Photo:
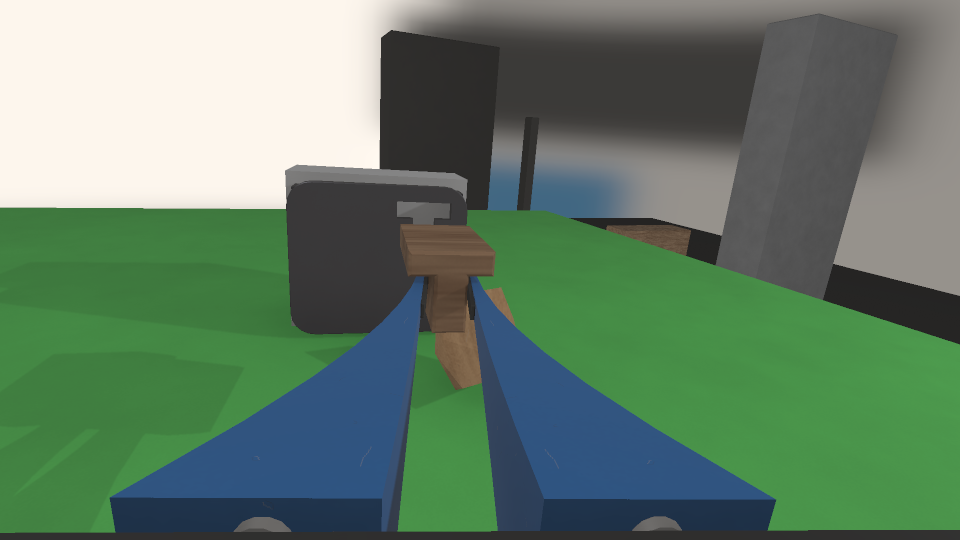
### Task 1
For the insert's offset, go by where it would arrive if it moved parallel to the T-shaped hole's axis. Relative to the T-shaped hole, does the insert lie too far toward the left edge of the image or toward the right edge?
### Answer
It lies too far toward the left edge.
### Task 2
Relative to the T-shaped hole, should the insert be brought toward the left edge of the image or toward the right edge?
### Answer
It should be brought toward the right edge.
